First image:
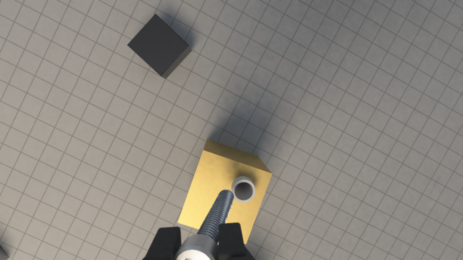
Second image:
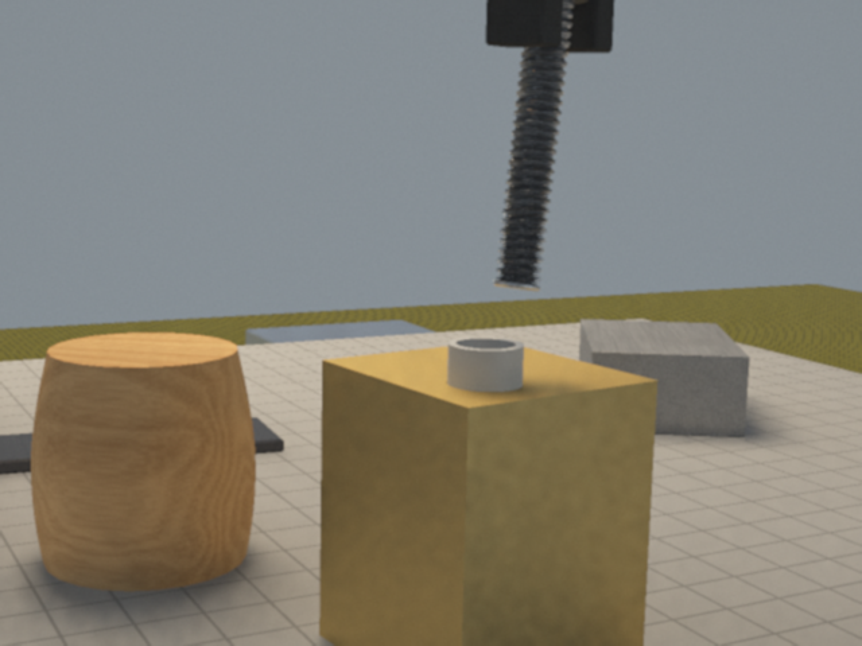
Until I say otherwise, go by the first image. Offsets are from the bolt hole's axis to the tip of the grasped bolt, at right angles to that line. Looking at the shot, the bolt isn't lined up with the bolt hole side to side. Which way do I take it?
Right

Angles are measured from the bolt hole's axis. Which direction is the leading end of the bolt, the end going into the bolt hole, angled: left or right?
right
